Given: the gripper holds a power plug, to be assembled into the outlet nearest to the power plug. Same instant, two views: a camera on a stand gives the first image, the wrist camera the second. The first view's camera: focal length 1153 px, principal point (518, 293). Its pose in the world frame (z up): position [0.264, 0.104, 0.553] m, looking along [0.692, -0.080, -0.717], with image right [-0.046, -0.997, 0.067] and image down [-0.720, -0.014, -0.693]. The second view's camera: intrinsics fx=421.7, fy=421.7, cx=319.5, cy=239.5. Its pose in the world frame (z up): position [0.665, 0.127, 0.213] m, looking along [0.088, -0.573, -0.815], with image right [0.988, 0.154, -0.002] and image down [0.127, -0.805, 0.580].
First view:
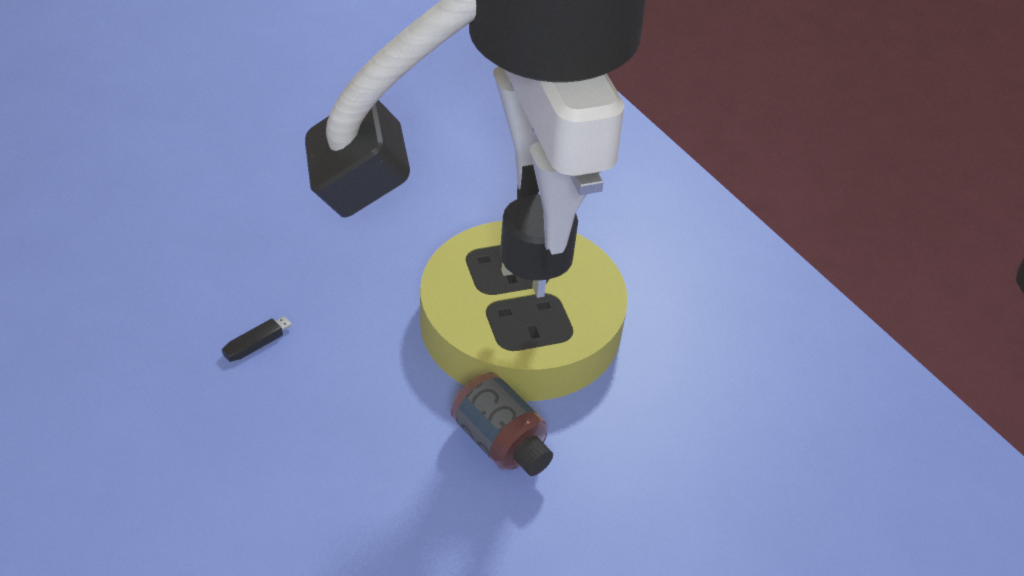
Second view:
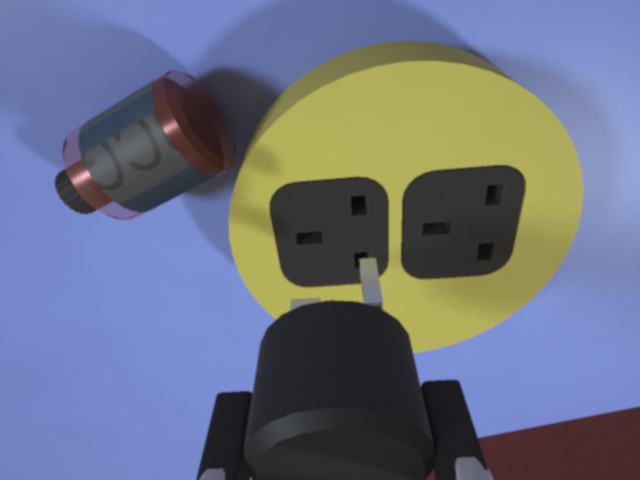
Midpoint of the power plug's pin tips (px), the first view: (533, 282)
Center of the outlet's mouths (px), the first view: (529, 321)
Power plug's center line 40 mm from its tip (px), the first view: (539, 225)
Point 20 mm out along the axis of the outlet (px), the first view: (532, 295)
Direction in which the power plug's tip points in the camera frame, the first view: [-0.06, 0.69, 0.72]
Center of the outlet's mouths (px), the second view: (331, 237)
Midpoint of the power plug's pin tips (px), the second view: (333, 300)
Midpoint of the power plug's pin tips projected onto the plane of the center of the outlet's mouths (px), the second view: (331, 237)
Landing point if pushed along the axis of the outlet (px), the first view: (529, 321)
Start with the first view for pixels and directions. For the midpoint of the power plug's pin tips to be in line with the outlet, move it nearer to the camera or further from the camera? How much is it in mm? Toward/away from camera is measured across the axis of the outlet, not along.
Nearer, 0.1 mm
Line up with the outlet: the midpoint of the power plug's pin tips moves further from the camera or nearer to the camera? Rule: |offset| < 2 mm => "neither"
neither
